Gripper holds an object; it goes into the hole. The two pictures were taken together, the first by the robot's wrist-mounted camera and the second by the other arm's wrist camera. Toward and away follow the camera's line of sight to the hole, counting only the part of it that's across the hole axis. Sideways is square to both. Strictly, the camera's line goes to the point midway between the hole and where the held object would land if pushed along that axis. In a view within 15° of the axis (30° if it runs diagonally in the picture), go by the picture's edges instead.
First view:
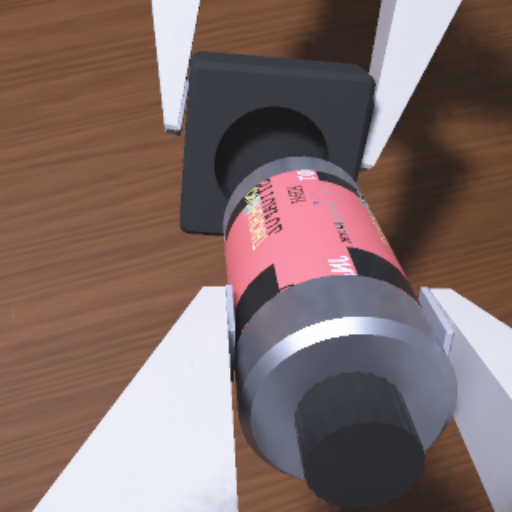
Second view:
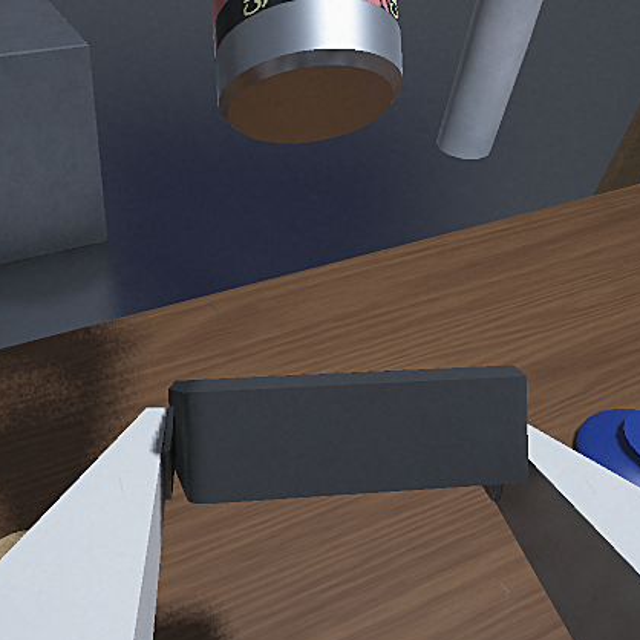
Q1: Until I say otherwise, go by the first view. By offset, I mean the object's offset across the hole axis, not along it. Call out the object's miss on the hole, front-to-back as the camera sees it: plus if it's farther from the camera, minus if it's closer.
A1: -2.2 mm

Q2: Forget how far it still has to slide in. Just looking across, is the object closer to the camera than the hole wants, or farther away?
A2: closer

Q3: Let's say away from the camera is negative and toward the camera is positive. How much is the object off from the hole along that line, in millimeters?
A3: +2.2 mm

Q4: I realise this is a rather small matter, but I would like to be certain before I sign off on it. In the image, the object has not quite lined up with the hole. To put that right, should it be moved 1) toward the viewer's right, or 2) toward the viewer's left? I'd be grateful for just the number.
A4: 2

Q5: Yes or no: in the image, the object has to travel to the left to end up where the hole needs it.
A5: Yes

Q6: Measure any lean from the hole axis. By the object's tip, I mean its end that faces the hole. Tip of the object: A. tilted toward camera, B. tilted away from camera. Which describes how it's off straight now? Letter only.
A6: A

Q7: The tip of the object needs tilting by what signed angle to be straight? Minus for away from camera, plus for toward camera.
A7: -3°

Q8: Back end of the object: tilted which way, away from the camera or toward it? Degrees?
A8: Away from the camera, 3°
